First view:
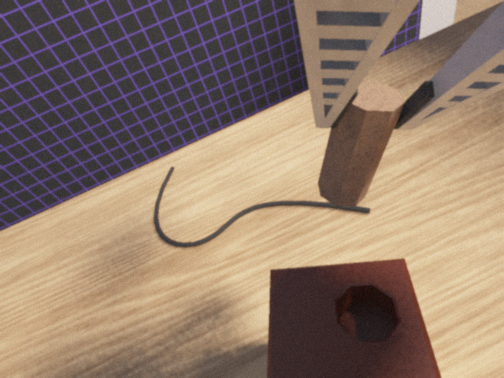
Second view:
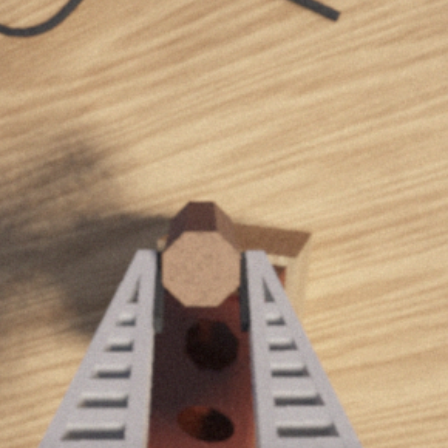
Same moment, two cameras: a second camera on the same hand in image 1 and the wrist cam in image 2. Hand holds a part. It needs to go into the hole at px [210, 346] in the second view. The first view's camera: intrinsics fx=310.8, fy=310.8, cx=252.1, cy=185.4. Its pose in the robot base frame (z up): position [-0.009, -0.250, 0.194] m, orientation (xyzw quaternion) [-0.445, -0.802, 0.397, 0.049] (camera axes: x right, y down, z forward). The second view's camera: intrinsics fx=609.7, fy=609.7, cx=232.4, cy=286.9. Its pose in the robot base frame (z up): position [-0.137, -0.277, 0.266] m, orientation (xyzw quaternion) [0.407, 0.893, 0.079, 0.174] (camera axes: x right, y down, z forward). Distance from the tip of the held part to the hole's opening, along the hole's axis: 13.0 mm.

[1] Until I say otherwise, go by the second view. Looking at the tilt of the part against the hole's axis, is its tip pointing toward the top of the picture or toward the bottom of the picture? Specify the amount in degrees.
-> up, 1°
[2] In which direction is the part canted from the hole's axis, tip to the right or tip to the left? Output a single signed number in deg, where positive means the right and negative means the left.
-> -17
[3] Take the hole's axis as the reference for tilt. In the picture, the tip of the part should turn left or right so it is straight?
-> right
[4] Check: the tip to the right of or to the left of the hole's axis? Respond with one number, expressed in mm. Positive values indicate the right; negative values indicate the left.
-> 1.5
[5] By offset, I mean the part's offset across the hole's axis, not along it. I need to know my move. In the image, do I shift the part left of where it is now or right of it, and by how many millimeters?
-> Left of it, 1.5 mm
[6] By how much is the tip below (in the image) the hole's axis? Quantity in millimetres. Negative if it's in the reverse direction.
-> -40.6
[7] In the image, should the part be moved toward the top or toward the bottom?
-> Bottom
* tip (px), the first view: (341, 189)
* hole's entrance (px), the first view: (366, 310)
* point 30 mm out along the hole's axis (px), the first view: (362, 261)
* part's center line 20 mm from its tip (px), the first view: (354, 148)
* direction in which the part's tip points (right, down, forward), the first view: [-0.02, 0.70, 0.72]
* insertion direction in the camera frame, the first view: [0.27, 0.68, 0.68]
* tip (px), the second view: (201, 230)
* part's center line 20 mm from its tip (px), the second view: (201, 248)
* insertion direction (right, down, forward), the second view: [0.25, -0.28, 0.93]
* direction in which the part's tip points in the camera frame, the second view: [-0.05, -0.31, 0.95]
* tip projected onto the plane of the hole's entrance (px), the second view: (214, 222)
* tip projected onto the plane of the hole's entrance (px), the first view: (343, 211)
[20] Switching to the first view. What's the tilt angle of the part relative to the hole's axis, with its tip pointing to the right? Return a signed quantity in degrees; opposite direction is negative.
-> -17
